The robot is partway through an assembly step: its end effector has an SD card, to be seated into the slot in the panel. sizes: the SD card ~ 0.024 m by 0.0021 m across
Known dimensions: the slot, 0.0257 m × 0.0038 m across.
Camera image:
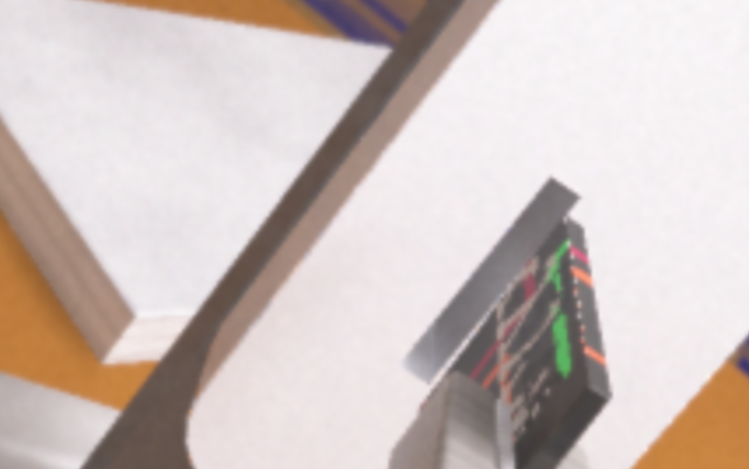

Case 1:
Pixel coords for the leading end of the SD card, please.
(499, 317)

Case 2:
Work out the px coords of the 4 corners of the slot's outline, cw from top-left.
(550, 175), (582, 196), (429, 385), (397, 365)

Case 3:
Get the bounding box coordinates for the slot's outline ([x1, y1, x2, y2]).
[397, 175, 582, 385]

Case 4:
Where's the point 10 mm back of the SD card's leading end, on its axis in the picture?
(502, 369)

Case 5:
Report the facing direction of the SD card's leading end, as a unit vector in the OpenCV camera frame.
[-0.02, -0.28, 0.96]

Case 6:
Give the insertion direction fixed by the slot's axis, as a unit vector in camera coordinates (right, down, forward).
[0.01, -0.33, 0.94]

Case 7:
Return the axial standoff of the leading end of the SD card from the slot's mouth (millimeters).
7.2

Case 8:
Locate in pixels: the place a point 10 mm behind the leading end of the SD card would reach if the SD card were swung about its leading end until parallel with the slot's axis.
(497, 374)

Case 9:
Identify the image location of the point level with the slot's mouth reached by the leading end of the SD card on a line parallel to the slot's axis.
(500, 279)

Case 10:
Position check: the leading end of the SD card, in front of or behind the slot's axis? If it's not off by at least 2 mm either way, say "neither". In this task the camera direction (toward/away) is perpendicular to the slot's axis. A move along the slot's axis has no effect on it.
neither

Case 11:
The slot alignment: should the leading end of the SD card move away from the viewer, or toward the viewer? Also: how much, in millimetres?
0.4 mm away

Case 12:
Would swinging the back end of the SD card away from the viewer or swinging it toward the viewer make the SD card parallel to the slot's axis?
away

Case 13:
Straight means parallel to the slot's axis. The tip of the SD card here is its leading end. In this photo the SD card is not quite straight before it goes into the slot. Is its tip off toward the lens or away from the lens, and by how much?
Away from the lens, 3°

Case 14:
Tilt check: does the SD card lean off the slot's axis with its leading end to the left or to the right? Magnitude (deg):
2° left

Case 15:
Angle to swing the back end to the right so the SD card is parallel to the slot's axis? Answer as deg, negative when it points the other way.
-2
